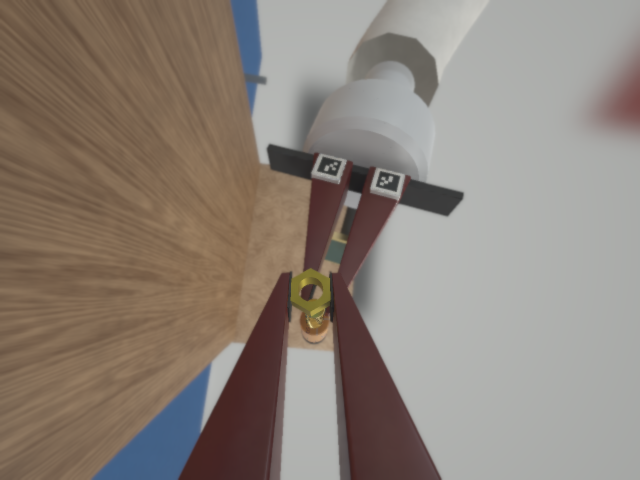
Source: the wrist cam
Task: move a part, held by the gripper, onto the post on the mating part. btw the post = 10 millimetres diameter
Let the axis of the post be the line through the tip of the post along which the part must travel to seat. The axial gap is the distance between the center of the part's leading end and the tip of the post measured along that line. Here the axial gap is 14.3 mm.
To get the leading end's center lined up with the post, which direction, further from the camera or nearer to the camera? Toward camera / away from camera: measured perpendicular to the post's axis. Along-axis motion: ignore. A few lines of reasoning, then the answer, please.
Leading end at [311, 295], post at [314, 308]
Gap along the axis ≈ 14.3 mm
Pushed straight on, it lands at [311, 304]
Its miss has a component of 3.5 px further from the camera
Scale that way ≈ 2.06 px/mm
Offset = 3.5 / 2.06 = 1.7 mm
Answer: nearer
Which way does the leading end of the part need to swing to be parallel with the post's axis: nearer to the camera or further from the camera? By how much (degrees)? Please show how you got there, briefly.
Leading end at [311, 295]
10 mm back along its center line: [310, 287]
If it were straight, that would be at [310, 287]
The difference has a component of 0.2 px nearer to the camera
At about 2.37 px/mm, that's 0.2 / 2.37 = 0.1 mm
Its back end leans asin(0.1 / 10) = 1° that way, so its leading end points further from the camera
Answer: 1° nearer
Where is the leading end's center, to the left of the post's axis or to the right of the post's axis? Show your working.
Leading end at [311, 295], post at [314, 308]
Gap along the axis ≈ 14.3 mm
Pushed straight on, it lands at [311, 304]
Its miss has a component of 3.7 px to the left
Scale that way ≈ 2.08 px/mm
Offset = 3.7 / 2.08 = 1.8 mm
Answer: left
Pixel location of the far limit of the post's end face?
[314, 298]
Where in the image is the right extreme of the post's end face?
[324, 308]
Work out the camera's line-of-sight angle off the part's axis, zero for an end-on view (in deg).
17
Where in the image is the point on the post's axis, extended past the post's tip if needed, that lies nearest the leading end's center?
[315, 299]
